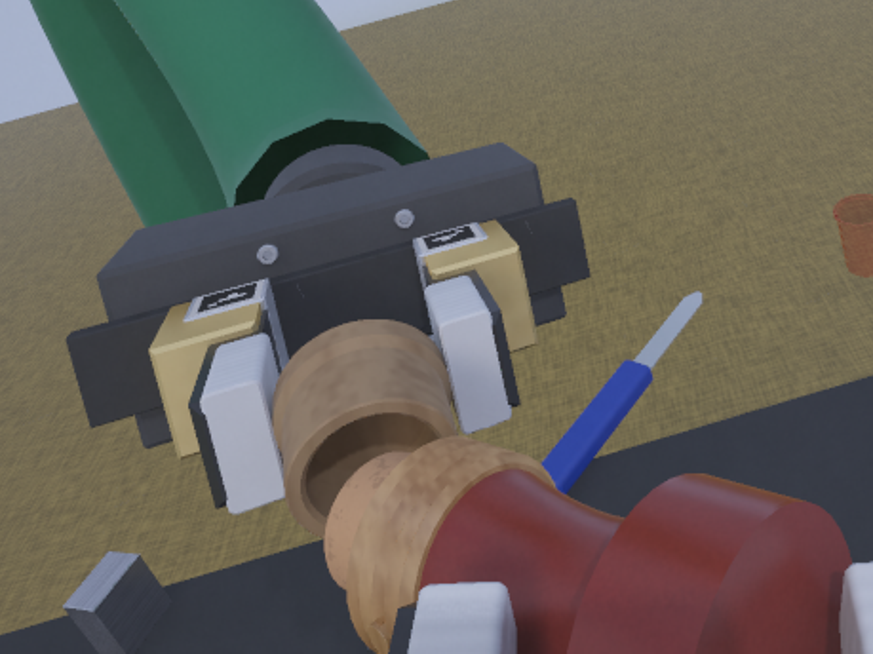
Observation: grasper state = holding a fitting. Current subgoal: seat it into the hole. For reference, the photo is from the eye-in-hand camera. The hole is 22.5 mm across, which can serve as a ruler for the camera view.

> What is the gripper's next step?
Tilt the fitting's back end 30 deg to the left and 17 deg further from the camera, pivoting on its tip. Move the fitting 1.8 mm nearer to the camera. Then slide it straight in.
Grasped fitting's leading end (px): (381, 519)
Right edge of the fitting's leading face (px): (430, 488)
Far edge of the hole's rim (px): (384, 524)
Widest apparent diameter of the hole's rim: 144 px
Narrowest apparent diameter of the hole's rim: 104 px
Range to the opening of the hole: 16.7 cm
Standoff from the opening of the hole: 8.5 mm
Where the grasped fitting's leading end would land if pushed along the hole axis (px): (375, 482)
